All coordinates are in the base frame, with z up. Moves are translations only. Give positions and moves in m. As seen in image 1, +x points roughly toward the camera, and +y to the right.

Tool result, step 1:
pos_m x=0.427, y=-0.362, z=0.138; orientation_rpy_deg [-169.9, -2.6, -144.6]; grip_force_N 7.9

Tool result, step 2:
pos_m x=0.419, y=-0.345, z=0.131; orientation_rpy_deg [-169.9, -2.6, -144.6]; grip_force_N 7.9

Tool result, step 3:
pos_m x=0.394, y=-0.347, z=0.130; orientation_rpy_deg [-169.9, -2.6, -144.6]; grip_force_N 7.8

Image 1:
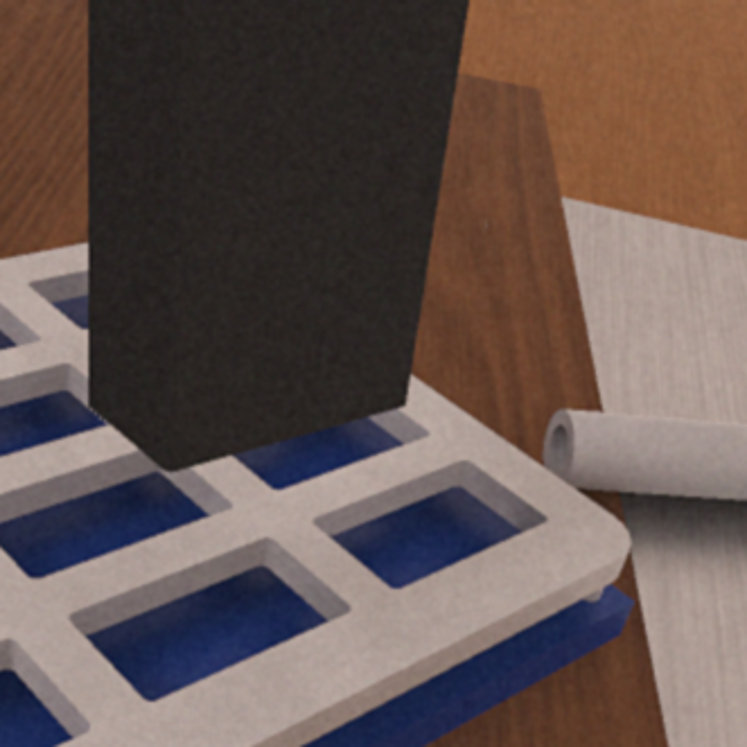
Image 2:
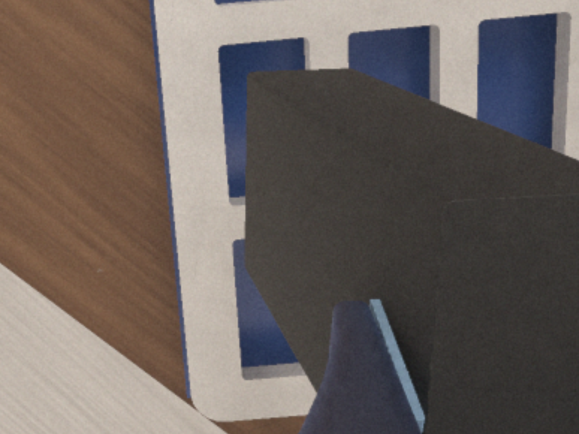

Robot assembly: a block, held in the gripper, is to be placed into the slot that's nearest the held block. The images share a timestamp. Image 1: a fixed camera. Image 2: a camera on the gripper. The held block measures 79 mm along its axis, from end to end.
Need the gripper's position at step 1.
x=0.427, y=-0.362, z=0.138

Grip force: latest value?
7.8 N
